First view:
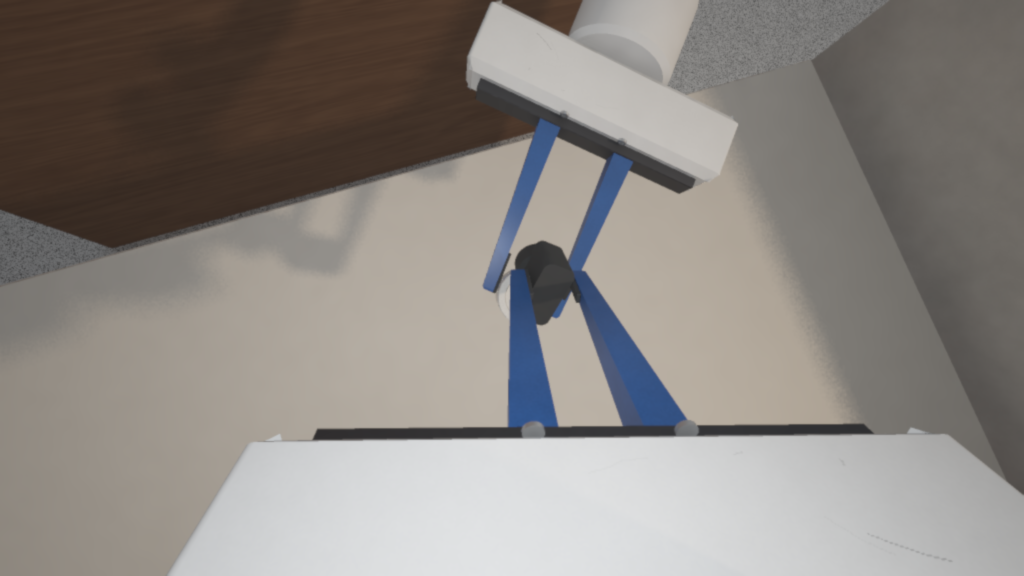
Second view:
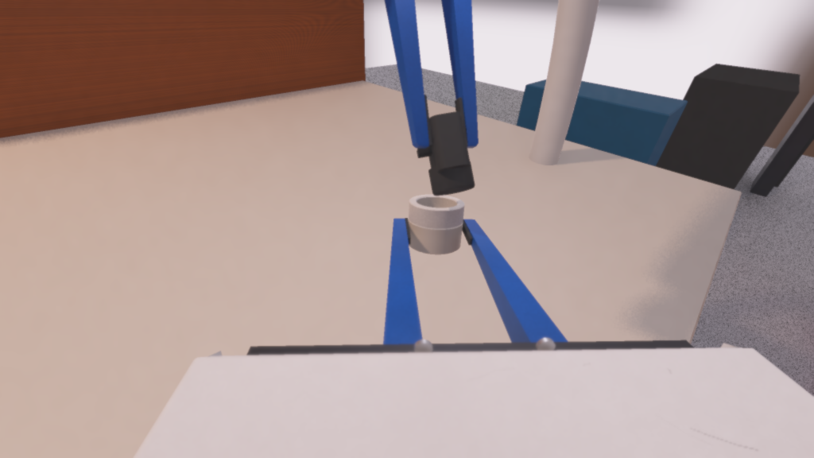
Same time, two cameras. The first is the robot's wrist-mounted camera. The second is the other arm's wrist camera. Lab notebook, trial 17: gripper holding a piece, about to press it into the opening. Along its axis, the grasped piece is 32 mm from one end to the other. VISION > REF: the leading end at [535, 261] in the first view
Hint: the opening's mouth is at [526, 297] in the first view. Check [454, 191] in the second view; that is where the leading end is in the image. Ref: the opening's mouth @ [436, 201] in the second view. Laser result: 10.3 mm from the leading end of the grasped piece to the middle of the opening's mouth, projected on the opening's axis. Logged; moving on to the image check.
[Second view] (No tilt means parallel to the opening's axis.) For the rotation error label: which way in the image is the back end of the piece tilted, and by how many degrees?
Left, 15°

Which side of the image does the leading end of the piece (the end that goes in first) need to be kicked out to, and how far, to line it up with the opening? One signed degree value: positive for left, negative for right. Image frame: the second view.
15°

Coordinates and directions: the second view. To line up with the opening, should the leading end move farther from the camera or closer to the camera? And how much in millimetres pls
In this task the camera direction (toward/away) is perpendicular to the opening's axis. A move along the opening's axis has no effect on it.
16.6 mm farther

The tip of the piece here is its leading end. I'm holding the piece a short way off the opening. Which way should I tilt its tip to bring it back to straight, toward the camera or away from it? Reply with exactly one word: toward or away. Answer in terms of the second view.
away

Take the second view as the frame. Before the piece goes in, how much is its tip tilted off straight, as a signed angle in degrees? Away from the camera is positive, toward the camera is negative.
-22°

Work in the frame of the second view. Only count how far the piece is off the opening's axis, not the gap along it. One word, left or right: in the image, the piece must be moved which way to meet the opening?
left

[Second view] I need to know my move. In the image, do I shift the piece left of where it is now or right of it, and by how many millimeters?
Left of it, 7.9 mm
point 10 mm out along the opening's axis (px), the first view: [529, 299]
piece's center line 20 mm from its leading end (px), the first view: [541, 282]
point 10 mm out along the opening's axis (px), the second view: [438, 182]
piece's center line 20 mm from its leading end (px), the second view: [446, 149]
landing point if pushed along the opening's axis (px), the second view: [452, 212]
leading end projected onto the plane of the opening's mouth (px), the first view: [531, 261]
